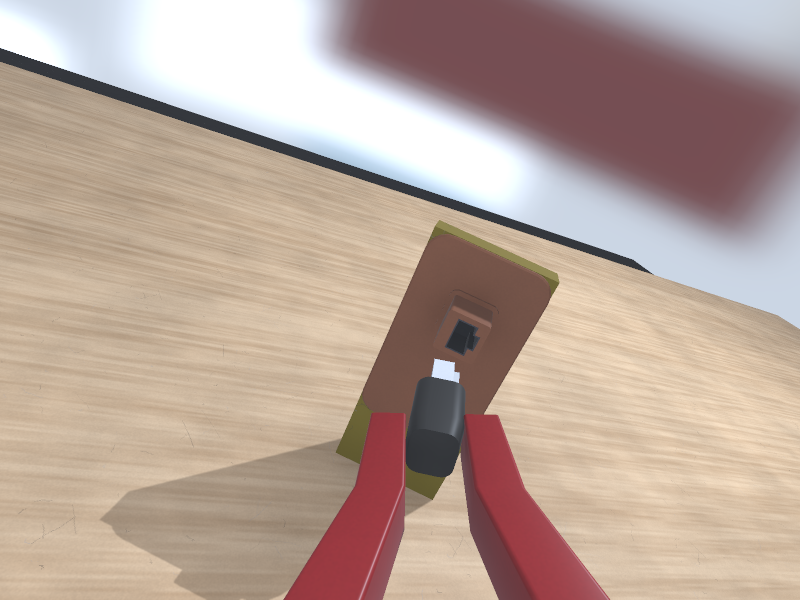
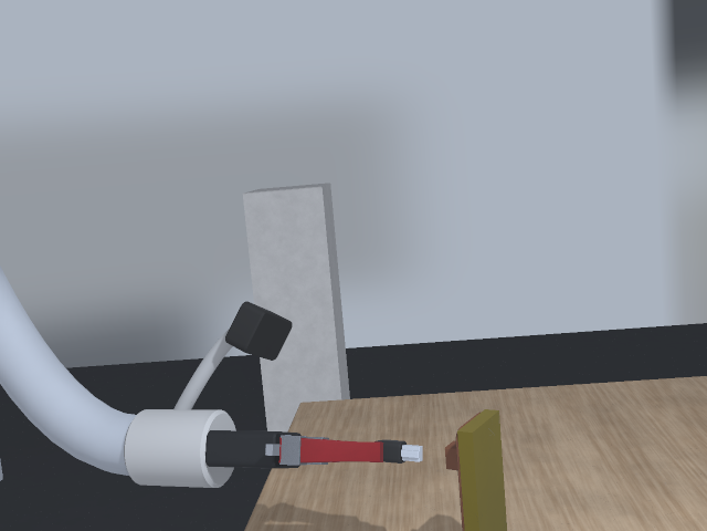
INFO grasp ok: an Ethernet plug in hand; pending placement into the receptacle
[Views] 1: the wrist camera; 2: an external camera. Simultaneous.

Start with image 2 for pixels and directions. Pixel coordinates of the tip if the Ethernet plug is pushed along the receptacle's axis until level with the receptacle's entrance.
[451, 457]

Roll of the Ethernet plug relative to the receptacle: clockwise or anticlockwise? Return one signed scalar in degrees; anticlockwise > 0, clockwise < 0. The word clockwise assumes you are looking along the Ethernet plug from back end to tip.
13

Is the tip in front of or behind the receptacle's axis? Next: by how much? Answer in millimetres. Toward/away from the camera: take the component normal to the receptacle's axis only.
4 mm behind

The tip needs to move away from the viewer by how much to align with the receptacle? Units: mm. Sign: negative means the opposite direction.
-4

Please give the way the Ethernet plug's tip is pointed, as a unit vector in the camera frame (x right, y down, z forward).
[0.90, -0.02, -0.44]

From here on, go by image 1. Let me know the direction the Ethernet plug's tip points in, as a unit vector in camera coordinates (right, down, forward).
[0.14, -0.38, 0.91]

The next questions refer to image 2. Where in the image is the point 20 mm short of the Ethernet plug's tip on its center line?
[397, 451]

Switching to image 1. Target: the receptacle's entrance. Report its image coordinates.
[461, 337]

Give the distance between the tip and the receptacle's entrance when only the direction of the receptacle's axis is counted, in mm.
26

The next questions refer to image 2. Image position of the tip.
[421, 453]

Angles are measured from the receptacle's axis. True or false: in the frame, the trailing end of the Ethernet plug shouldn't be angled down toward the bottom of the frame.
True

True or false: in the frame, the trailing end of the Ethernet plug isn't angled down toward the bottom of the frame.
False

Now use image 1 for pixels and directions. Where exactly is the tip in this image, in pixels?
[441, 375]

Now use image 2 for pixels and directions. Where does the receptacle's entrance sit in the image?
[450, 454]

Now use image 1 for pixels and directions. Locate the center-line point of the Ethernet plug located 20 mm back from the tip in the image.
[437, 411]

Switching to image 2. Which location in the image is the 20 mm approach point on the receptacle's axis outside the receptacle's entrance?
[426, 452]

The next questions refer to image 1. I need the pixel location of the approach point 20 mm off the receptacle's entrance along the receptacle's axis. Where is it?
[454, 362]

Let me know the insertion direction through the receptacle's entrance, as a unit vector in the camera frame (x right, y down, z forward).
[0.22, -0.35, 0.91]

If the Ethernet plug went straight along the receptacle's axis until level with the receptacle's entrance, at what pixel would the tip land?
[451, 341]

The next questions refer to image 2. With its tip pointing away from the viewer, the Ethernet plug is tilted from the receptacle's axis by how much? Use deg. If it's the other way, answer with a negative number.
5

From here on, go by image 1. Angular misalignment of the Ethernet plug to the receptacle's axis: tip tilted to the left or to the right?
left
